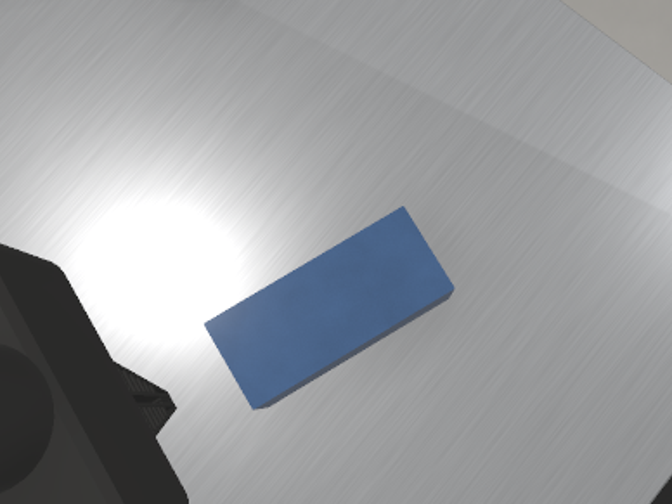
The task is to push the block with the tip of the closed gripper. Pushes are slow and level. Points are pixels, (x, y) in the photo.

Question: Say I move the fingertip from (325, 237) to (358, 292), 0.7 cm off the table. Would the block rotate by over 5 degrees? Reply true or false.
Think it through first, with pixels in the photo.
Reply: In the photo, it goes mostly down.
The center of mass is at (333, 310).
The push's line passes right of the center of mass.
Pushing down, right of the center of mass, turns it clockwise.
Answer: true
